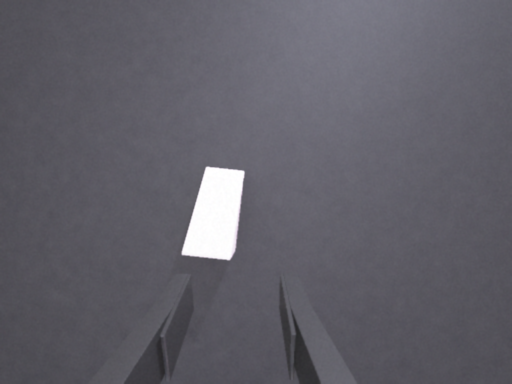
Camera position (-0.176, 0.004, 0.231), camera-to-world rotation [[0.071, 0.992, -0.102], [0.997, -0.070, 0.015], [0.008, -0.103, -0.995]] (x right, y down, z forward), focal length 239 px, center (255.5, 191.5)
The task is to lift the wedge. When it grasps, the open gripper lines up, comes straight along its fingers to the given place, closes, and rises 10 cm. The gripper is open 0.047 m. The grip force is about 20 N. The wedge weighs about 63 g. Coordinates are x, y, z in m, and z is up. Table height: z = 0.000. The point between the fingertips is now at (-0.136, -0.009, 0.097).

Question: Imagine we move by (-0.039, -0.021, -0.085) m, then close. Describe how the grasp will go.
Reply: It's held firmly, and lifts cleanly.

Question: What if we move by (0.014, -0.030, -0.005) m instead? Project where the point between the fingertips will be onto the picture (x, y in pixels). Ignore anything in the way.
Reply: (184, 318)

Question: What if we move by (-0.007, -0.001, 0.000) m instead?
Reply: (233, 279)

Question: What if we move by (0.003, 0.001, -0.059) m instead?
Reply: (243, 272)

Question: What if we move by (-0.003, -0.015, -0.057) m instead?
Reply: (222, 266)

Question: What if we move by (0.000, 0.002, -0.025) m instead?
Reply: (241, 279)

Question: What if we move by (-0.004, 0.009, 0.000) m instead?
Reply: (252, 282)

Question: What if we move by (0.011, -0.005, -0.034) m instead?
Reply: (233, 293)

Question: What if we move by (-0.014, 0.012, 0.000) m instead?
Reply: (255, 263)
